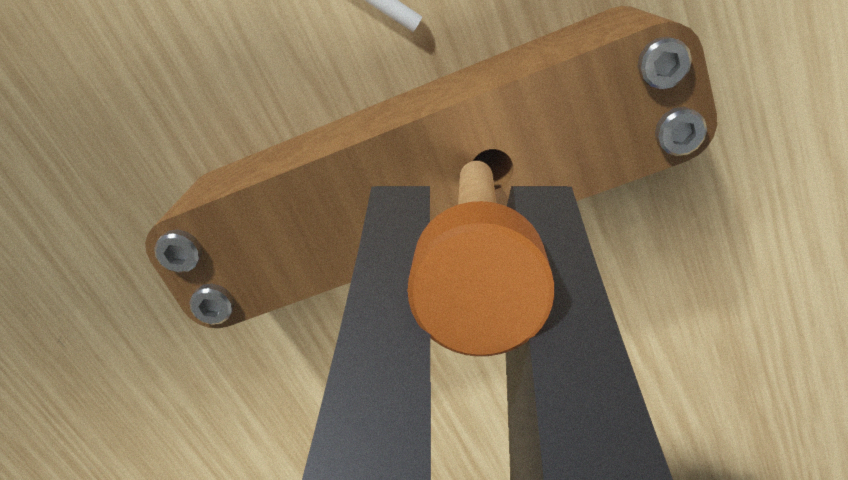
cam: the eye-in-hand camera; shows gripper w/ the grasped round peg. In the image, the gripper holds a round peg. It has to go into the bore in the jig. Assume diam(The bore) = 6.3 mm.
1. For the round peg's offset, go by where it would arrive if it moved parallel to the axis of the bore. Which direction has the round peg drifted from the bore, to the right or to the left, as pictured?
It has drifted to the left.
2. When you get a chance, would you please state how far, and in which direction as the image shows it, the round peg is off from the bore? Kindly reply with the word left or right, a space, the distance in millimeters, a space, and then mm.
left 2 mm
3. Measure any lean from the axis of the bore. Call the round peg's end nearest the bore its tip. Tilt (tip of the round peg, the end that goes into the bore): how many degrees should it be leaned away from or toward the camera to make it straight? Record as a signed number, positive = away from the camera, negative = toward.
-6°
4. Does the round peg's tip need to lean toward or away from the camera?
It needs to lean toward the camera.
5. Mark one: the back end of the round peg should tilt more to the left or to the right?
right
